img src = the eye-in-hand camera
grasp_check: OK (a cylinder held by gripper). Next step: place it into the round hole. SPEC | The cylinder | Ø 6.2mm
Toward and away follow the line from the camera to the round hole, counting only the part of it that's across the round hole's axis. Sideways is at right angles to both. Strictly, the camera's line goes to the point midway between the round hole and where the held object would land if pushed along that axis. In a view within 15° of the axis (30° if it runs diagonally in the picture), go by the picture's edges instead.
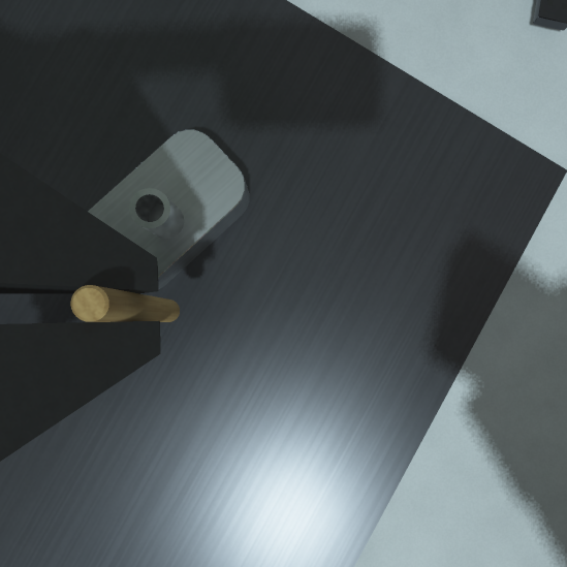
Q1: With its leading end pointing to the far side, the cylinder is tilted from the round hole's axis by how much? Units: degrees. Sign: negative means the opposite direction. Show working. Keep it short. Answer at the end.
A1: If it were straight, the cylinder would be seen about 14° from end-on
It's seen about 14° from end-on
Its rear end leans 14 - 14 = 0°
Answer: 0
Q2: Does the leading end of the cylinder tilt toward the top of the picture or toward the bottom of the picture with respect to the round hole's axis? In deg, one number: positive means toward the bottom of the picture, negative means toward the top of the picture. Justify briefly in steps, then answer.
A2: Leading end at (168, 310)
50 mm back along its center line: (97, 304)
If it were straight, that would be at (97, 304)
The difference has a component of 0.0 px toward the bottom of the picture
At about 5.75 px/mm, that's 0.0 / 5.75 = 0.0 mm
Its rear end leans asin(0.0 / 50) = 0° that way
Answer: 0
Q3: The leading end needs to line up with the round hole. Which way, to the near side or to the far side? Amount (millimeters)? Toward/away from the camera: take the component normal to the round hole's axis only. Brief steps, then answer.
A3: Leading end at (168, 310), round hole at (149, 208)
Gap along the axis ≈ 3.0 mm
Pushed straight in, it lands at (171, 311)
Its miss has a component of 64.0 px to the near side
Scale that way ≈ 3.71 px/mm
Offset = 64.0 / 3.71 = 17.3 mm
Answer: 17.3 mm to the far side
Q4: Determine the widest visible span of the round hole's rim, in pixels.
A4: 29
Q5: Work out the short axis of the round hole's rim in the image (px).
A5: 27
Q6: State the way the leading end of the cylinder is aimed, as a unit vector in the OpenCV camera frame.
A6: [-0.09, 0.01, 1.00]
